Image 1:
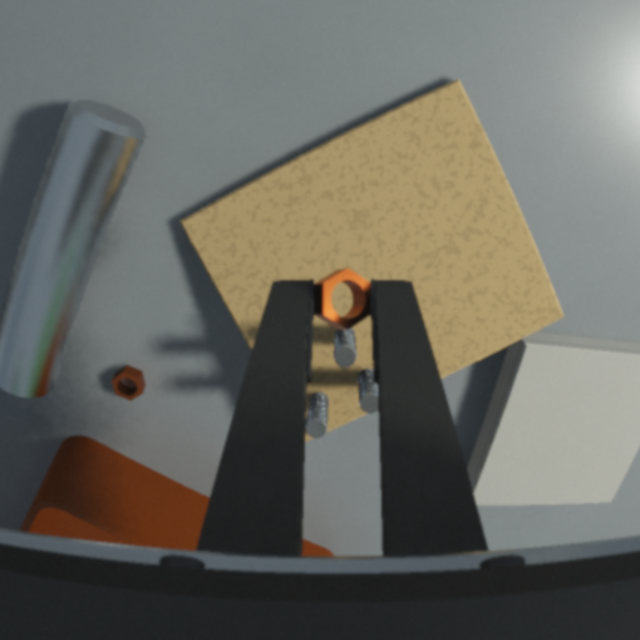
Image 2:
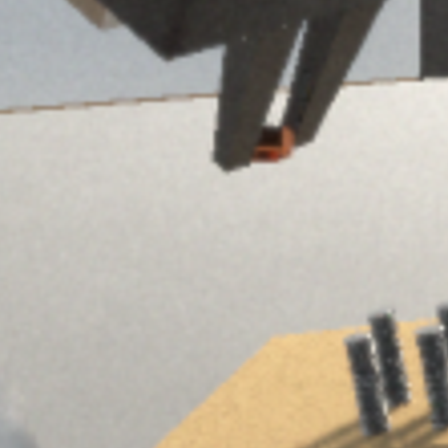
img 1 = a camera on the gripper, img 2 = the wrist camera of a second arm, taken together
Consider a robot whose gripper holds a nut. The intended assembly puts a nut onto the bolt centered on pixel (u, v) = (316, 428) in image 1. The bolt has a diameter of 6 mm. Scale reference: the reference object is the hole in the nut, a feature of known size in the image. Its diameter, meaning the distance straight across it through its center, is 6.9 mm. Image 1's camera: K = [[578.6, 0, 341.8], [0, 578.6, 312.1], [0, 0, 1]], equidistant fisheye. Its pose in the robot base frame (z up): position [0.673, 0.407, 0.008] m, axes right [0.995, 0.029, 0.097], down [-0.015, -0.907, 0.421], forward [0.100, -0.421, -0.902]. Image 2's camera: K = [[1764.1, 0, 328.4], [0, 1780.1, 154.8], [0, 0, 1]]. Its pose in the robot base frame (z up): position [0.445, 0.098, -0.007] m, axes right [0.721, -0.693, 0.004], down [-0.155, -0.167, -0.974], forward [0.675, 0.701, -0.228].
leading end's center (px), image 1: (336, 299)
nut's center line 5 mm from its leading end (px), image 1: (348, 299)
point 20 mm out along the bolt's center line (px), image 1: (312, 465)
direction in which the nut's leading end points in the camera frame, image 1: [-0.42, -0.01, 0.91]
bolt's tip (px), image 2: (428, 328)
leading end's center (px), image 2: (267, 156)
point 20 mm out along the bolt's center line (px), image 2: (408, 227)
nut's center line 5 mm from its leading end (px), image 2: (266, 132)
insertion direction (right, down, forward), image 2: [0.20, 0.97, 0.16]
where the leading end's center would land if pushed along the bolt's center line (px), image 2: (299, 309)
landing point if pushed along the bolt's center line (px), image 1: (337, 269)
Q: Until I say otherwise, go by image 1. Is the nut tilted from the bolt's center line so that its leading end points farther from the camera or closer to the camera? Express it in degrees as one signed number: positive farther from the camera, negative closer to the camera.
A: 16.0
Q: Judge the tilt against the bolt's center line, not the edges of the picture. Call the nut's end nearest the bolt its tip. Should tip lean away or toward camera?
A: toward
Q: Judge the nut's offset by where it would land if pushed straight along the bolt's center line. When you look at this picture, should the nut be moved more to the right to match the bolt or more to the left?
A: left
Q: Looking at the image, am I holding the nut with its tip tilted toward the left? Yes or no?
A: Yes
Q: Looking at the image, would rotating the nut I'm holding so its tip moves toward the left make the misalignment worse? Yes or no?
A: Yes
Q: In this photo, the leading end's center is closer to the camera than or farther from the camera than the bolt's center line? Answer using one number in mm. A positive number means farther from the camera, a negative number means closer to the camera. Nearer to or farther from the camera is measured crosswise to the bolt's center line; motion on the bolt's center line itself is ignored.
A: -43
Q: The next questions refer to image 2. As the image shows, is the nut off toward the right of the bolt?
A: No
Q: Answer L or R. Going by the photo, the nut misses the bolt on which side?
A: L
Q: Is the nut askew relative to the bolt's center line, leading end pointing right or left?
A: left
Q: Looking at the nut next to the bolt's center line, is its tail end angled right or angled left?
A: right
